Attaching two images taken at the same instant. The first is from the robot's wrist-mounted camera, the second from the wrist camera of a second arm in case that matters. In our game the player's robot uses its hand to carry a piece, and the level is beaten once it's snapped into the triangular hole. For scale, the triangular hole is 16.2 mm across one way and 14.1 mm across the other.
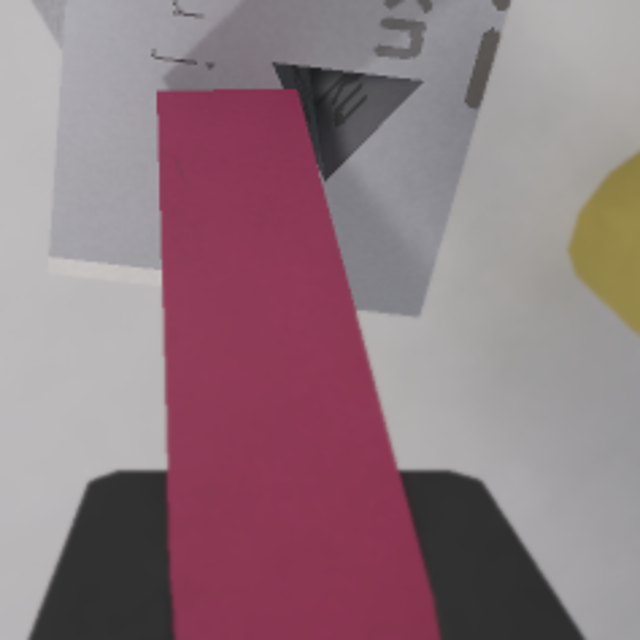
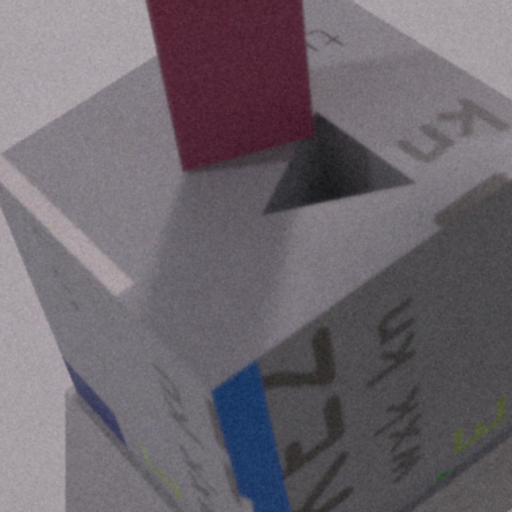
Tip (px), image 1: x=225, y=123
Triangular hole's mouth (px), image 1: x=340, y=109
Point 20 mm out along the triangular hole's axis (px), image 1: x=361, y=224
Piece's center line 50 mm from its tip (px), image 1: x=284, y=553
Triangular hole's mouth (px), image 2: x=330, y=168
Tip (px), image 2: x=238, y=126
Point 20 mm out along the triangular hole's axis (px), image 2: x=311, y=17
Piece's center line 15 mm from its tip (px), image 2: x=223, y=25
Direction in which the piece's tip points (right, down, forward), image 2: [0.19, 0.54, 0.82]
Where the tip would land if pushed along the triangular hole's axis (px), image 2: x=239, y=131
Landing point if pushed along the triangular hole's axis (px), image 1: x=225, y=120
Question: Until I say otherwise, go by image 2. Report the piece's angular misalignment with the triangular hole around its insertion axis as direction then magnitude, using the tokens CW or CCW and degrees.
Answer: CCW 6
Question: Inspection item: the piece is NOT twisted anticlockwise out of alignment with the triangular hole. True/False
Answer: False
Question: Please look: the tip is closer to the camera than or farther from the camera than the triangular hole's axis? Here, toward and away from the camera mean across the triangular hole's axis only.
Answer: Farther
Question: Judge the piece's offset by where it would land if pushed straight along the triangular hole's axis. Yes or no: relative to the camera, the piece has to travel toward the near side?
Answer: Yes
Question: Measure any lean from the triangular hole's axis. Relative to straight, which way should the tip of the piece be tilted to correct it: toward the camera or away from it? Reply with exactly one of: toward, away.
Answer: toward
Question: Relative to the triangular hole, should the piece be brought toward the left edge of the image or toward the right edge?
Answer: It should be brought toward the right edge.
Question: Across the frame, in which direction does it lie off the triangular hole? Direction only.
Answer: left
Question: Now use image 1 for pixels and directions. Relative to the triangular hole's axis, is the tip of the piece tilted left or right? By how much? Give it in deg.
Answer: Left, 5°
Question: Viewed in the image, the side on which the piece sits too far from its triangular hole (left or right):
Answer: Left
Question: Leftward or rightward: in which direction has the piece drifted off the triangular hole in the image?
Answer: Leftward
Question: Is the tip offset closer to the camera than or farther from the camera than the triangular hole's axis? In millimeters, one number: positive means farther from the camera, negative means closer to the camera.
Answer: 0.3
